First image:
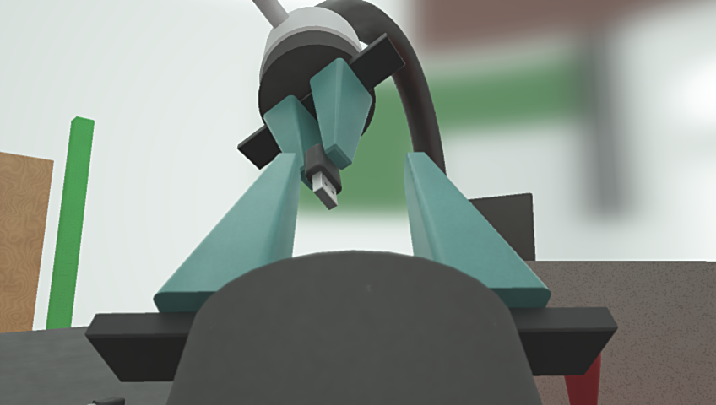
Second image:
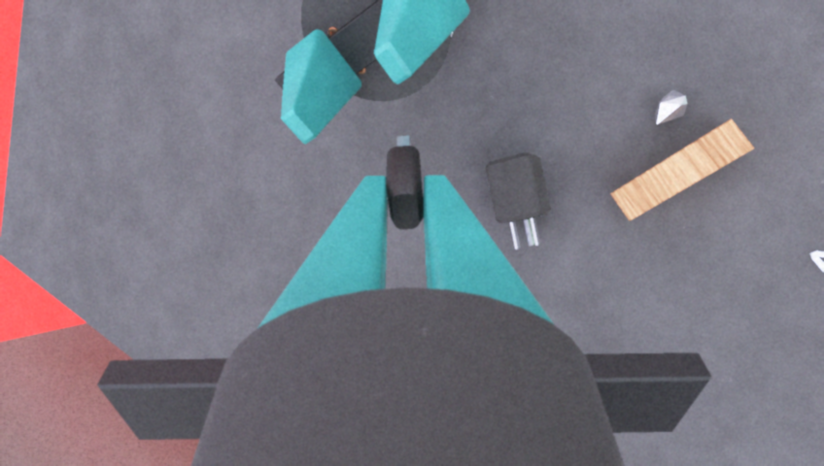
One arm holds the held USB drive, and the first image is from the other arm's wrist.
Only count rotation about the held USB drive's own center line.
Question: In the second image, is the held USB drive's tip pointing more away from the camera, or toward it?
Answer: Away
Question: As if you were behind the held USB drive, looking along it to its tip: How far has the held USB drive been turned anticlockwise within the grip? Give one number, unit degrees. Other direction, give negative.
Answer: 5
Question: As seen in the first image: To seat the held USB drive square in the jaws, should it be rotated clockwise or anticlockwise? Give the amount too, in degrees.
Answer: 5 deg anticlockwise
